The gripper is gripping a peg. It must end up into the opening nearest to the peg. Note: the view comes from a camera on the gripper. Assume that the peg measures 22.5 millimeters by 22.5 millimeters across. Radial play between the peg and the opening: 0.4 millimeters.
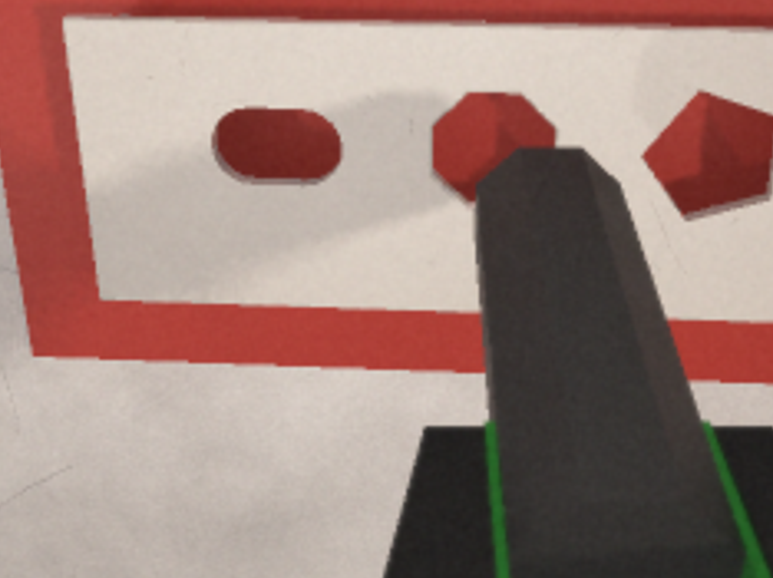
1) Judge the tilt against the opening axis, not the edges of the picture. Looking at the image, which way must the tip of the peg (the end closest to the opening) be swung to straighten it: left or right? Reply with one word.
right
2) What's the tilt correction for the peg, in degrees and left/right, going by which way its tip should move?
4° right
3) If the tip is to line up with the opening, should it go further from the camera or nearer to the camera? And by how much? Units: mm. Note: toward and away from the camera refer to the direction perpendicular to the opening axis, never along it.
further, 3.2 mm
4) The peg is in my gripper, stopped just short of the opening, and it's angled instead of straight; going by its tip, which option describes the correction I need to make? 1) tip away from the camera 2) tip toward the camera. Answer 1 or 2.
1
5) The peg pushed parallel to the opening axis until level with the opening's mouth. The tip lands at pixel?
(539, 135)
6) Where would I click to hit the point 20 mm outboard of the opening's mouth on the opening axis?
(492, 194)
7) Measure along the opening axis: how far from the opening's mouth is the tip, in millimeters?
34.5 mm
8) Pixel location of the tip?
(546, 210)
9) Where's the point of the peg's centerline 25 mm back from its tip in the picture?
(565, 303)
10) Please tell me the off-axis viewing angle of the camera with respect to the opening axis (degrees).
21°
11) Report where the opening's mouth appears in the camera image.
(493, 152)
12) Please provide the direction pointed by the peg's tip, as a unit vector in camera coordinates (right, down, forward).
[-0.01, -0.48, 0.88]
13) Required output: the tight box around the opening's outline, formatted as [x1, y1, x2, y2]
[432, 93, 556, 209]
